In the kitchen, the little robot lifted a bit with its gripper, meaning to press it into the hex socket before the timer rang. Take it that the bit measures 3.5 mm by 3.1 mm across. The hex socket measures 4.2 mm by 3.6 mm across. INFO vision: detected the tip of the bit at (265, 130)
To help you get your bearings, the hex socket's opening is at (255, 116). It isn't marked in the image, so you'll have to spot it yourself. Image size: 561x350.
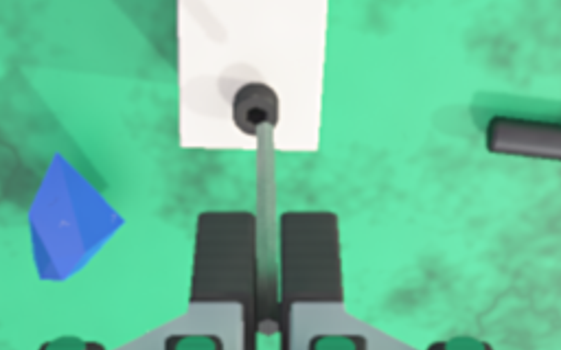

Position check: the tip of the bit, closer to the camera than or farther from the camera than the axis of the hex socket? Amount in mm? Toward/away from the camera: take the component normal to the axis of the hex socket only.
2.1 mm closer
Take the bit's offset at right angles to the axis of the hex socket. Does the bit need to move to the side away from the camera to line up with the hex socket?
Yes
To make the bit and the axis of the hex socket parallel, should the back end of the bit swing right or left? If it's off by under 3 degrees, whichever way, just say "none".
none
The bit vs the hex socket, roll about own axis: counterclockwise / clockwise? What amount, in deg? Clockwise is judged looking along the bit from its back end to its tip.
Unclear from this view: somewhere between 21.0 degrees clockwise and 9.0 degrees counterclockwise. A closer look or another angle would help.
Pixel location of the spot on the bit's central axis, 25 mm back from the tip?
(266, 209)
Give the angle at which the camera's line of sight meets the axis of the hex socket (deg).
29.1
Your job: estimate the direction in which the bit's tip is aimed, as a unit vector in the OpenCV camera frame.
[-0.02, -0.63, 0.78]
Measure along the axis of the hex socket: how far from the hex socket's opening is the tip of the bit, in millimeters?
8.4 mm
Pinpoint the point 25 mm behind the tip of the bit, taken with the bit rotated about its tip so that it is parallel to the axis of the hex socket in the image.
(264, 209)
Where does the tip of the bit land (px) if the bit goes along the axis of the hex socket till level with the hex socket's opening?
(265, 106)
